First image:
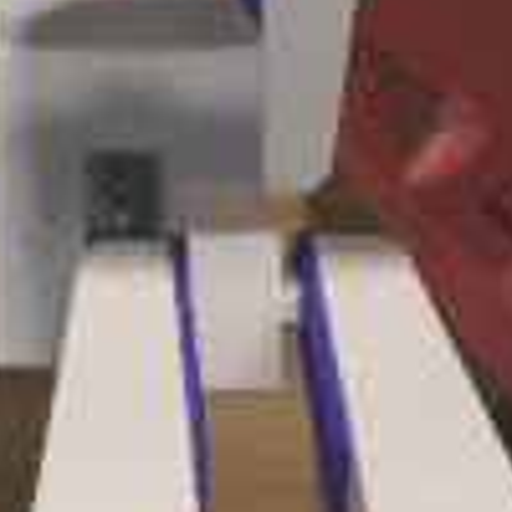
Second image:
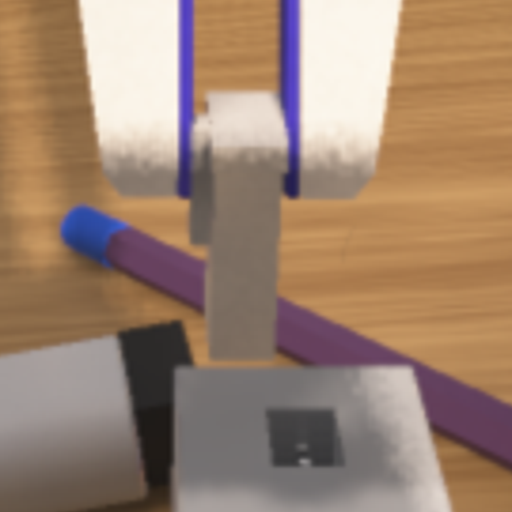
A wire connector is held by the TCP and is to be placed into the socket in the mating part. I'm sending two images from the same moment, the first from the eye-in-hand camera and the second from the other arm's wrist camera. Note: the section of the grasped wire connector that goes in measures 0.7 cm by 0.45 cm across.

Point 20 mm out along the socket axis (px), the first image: x=141, y=312
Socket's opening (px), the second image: x=304, y=437
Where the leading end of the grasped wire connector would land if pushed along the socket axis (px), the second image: x=236, y=444
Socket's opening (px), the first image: x=123, y=209
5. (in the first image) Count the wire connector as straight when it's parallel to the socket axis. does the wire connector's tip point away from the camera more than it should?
yes
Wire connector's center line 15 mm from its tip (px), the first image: x=232, y=300
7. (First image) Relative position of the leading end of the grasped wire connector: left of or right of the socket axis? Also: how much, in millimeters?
Right, 5.2 mm
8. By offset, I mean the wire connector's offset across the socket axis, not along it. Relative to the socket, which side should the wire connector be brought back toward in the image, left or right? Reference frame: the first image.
Left
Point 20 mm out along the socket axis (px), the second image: x=313, y=189
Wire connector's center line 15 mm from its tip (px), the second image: x=245, y=148
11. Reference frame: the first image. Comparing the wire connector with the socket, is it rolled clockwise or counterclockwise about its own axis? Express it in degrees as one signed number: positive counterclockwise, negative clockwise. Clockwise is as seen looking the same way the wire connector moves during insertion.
+1
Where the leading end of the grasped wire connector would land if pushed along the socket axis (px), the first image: x=199, y=193
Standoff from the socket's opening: 9.0 mm
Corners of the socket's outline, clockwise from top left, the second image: x=265, y=409, x=335, y=409, x=345, y=466, x=272, y=466
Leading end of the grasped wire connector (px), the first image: x=212, y=235
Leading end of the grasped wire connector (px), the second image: x=238, y=336
